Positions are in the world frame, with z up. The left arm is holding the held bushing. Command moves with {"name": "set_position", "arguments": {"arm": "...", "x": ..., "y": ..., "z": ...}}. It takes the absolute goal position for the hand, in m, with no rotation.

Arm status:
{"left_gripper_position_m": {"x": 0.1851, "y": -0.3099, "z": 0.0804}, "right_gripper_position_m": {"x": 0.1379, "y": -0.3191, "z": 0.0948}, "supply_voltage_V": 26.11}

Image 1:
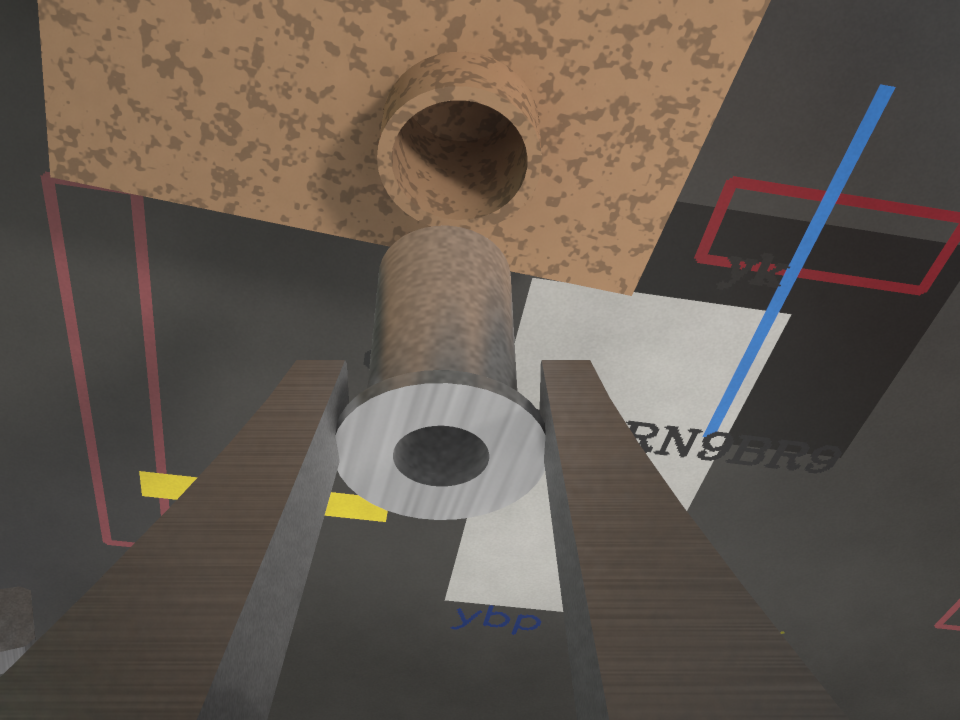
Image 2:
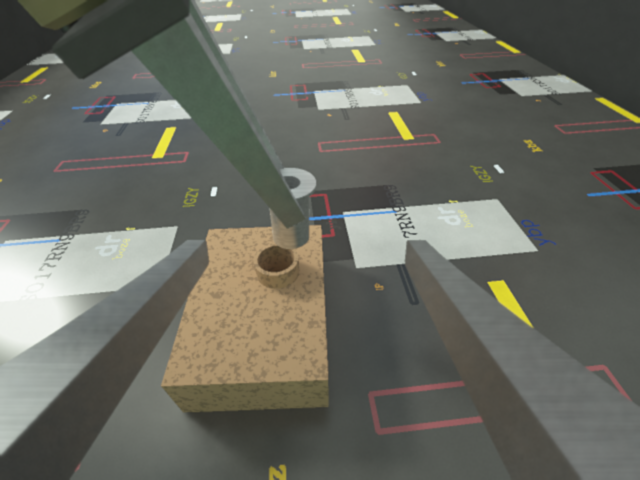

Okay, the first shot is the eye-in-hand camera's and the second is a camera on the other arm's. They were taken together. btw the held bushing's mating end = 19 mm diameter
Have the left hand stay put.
{"name": "set_position", "arguments": {"arm": "left", "x": 0.1851, "y": -0.3099, "z": 0.0804}}
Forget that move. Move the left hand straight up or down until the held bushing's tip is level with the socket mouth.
{"name": "set_position", "arguments": {"arm": "left", "x": 0.1851, "y": -0.3099, "z": 0.0646}}
